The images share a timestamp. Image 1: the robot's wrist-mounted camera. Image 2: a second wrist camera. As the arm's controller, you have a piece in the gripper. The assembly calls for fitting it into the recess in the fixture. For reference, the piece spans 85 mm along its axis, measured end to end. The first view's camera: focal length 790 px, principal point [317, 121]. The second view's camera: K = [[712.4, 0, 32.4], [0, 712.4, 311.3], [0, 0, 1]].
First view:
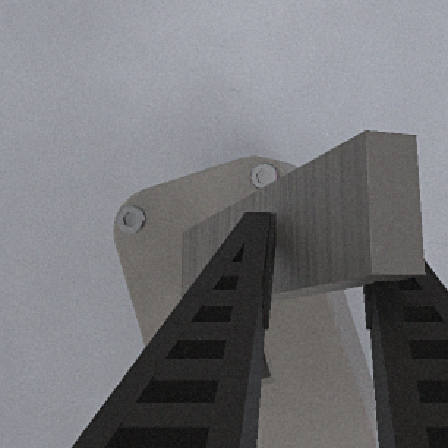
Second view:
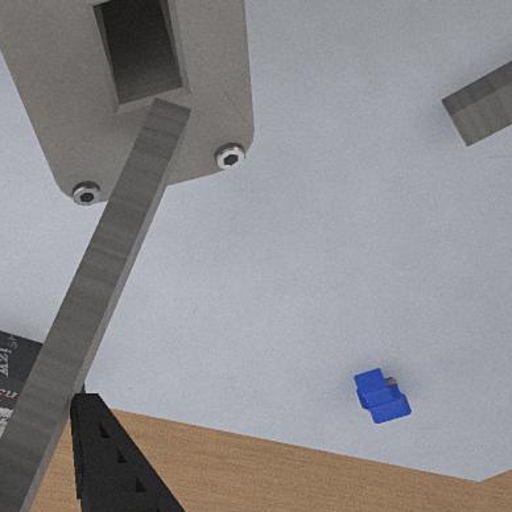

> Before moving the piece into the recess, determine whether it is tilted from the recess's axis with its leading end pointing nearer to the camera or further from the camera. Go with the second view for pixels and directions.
Nearer

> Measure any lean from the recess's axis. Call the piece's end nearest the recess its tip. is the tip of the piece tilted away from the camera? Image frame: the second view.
no

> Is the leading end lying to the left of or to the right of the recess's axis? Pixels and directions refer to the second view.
Right

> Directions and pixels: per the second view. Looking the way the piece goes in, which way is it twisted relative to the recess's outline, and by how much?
Clockwise, 18°

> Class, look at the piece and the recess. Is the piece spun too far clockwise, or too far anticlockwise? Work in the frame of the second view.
clockwise

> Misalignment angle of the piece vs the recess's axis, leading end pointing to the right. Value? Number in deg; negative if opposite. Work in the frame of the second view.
29

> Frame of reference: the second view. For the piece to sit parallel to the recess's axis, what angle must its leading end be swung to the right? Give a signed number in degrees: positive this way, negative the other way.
-29

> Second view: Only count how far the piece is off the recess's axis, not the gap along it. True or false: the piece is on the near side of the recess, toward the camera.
False

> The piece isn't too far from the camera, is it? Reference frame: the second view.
Yes, it is.

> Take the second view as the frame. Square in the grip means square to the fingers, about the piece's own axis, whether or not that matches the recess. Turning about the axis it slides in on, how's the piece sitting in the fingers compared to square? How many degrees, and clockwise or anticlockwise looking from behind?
2 degrees anticlockwise

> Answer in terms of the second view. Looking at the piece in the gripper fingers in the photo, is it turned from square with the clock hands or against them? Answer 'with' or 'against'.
against
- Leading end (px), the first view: [197, 272]
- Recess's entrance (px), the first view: [228, 336]
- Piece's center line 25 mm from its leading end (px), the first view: [233, 259]
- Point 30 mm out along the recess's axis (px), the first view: [199, 370]
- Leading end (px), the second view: [166, 131]
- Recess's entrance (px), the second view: [141, 52]
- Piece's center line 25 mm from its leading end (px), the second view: [119, 240]
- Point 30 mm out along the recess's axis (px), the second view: [169, 176]
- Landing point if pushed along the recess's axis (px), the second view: [162, 114]
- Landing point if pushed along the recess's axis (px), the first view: [201, 269]

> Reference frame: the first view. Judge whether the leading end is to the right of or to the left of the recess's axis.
Left

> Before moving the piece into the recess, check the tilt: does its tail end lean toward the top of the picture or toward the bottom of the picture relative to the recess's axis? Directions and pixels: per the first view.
Up

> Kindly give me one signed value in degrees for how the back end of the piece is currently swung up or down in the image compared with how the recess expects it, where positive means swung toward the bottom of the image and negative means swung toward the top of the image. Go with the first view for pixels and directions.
-11°
